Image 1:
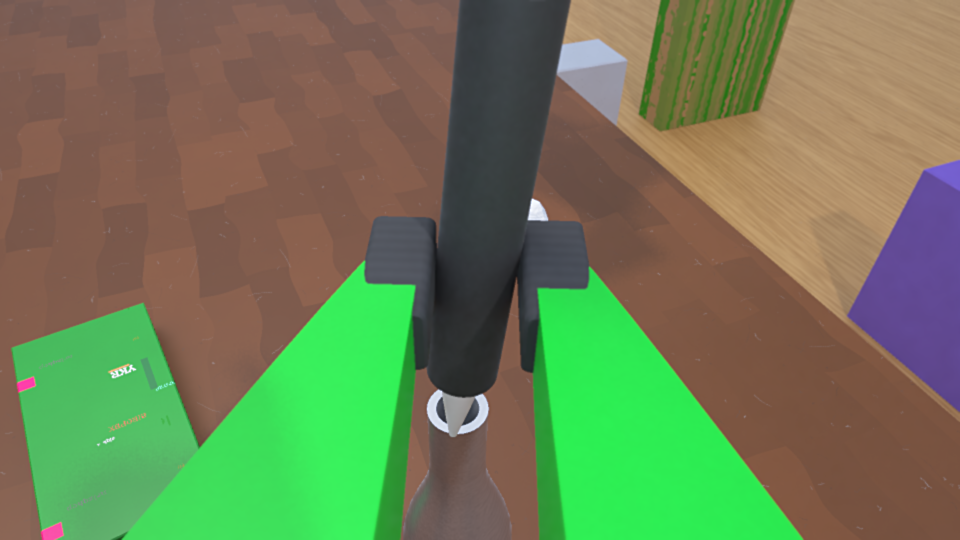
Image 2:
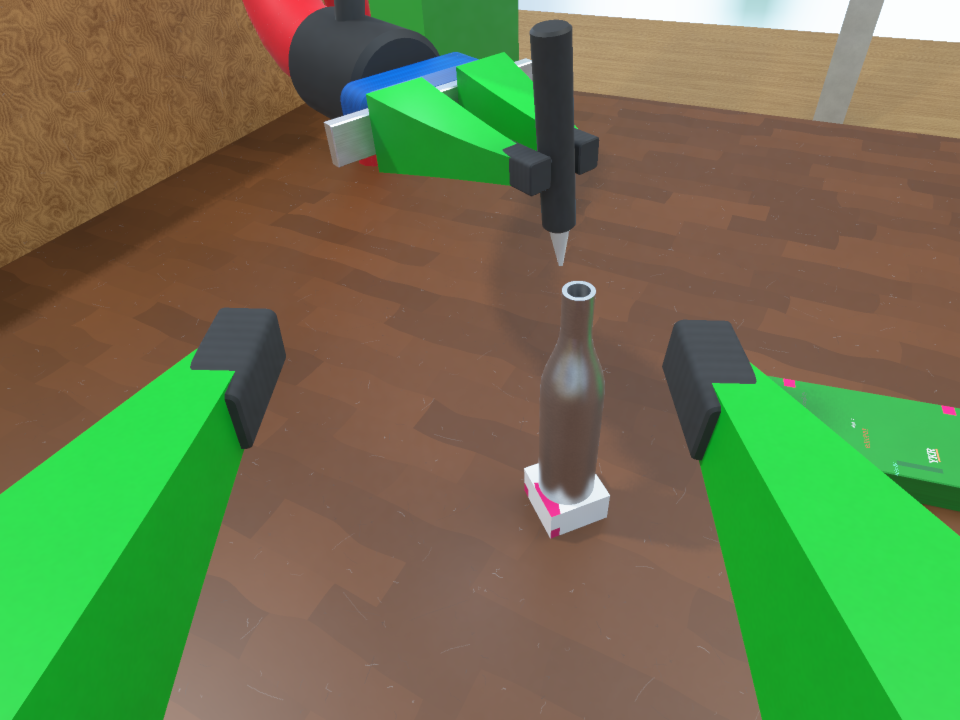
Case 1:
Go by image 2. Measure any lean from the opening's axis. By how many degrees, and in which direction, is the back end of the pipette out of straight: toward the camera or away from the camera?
3°, toward the camera
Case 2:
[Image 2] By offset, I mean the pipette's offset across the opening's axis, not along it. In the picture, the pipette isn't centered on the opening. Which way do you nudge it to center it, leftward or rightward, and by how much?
Rightward, 7.8 mm
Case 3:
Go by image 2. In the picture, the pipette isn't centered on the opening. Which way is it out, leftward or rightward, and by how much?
Leftward, 7.8 mm
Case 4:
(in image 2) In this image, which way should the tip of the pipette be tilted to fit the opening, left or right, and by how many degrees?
Left, 4 degrees
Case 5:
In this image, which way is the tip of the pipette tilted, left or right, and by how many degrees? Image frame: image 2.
Right, 4 degrees
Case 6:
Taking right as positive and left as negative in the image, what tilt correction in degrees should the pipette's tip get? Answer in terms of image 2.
-4°
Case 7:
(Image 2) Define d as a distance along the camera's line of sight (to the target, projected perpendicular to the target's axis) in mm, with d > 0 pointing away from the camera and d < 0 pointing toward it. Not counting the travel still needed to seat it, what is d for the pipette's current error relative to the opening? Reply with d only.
8.2
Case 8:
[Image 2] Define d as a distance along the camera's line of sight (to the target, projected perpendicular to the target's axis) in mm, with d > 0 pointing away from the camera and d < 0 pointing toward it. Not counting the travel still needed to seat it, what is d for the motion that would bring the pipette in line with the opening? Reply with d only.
-8.2
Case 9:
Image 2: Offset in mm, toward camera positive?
-8.2 mm
